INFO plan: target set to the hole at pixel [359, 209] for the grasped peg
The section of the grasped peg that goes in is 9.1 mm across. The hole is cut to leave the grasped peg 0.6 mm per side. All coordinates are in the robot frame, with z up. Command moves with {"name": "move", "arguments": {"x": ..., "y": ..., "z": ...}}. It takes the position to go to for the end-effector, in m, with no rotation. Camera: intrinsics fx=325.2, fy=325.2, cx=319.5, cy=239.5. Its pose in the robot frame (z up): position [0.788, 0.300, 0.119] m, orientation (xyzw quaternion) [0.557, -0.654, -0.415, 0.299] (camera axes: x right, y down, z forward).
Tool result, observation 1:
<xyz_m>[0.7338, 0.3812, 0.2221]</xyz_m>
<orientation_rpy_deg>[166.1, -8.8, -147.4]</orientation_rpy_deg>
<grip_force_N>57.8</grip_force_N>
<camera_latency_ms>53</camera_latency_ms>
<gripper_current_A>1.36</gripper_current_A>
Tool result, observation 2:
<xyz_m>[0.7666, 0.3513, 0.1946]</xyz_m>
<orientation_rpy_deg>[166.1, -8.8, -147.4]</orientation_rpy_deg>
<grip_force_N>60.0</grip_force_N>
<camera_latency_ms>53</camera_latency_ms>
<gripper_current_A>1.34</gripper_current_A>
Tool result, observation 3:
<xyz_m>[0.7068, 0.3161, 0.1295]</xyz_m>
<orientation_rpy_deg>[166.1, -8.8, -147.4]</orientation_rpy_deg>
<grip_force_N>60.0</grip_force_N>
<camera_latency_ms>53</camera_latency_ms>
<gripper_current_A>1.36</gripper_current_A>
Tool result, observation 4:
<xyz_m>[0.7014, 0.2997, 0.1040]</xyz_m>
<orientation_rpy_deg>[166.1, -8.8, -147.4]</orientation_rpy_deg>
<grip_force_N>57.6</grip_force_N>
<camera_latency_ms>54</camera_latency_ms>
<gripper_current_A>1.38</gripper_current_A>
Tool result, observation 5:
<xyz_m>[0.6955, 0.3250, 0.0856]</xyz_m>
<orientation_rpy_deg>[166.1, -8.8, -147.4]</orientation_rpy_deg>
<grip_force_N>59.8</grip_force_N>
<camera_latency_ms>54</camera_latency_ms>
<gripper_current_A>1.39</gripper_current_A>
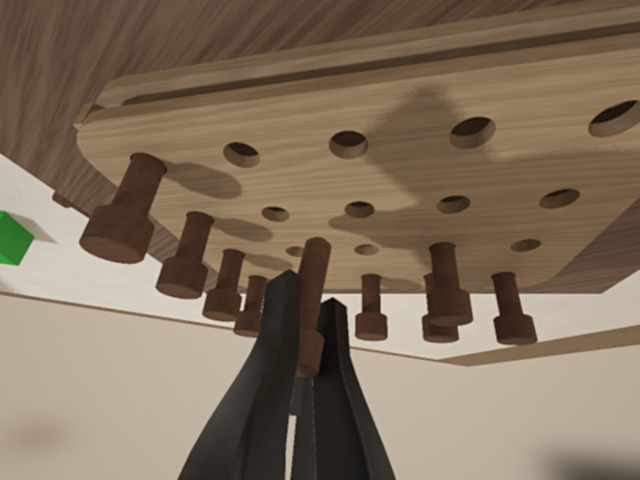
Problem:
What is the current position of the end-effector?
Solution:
[0.6955, 0.3250, 0.0856]
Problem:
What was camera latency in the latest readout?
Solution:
54 ms
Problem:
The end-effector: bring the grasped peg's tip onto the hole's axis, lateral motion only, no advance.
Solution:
{"name": "move", "arguments": {"x": 0.6992, "y": 0.3112, "z": 0.0856}}
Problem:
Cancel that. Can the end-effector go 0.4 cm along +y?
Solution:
{"name": "move", "arguments": {"x": 0.6955, "y": 0.3290, "z": 0.0856}}
